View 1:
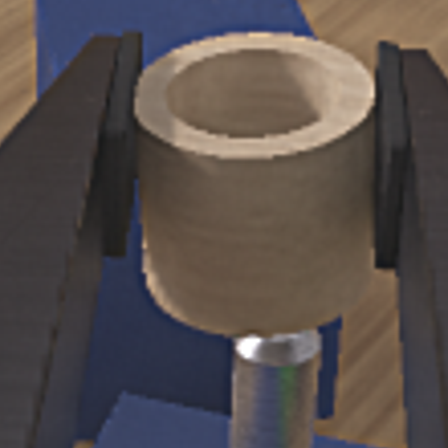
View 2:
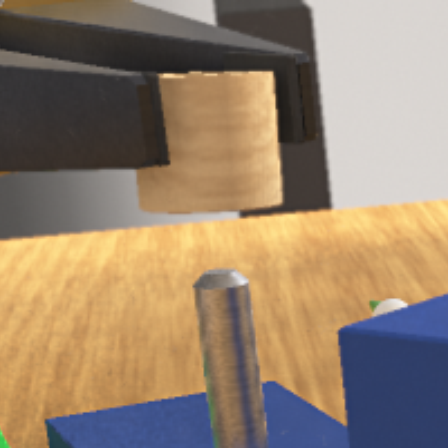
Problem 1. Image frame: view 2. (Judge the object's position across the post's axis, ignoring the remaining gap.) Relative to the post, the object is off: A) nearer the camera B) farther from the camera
B
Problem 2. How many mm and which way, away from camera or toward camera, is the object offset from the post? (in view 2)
5 mm away from the camera.
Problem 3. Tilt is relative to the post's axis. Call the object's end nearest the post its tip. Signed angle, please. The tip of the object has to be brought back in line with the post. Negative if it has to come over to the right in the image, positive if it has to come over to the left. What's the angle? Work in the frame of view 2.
-3°
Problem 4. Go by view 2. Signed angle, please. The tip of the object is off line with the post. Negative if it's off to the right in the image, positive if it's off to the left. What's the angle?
3°
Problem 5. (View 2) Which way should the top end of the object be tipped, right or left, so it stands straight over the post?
It should be tipped left.
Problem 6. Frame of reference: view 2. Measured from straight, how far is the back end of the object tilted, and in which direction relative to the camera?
4°, away from the camera
